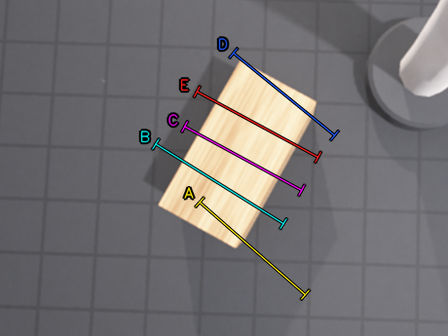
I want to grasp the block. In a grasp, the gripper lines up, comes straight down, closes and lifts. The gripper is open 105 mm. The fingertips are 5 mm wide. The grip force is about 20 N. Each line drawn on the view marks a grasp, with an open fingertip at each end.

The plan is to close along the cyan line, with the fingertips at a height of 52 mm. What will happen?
The fingers miss it, and close on air.
